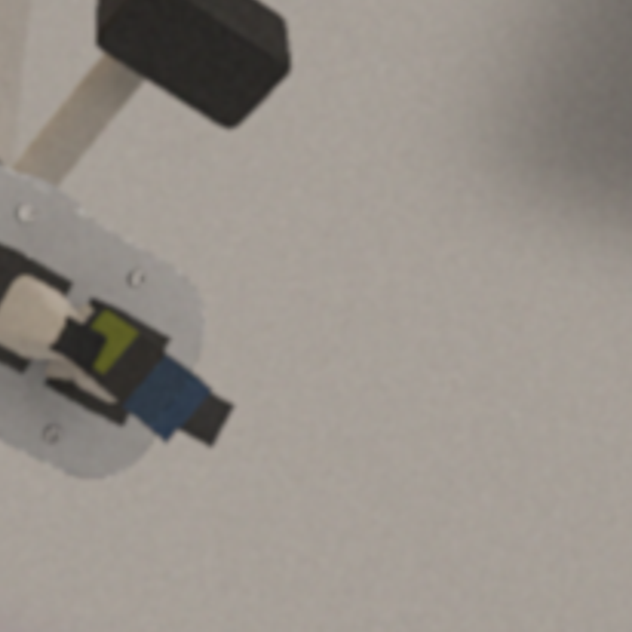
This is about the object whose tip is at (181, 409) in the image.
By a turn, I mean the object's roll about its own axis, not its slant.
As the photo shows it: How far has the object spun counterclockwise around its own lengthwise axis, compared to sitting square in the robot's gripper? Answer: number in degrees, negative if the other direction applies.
-11

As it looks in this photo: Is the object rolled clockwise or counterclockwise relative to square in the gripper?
Clockwise

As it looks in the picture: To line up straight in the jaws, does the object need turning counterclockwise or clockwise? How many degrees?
11° counterclockwise

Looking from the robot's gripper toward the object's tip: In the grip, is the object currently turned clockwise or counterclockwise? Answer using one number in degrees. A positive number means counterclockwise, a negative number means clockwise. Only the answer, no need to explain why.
11
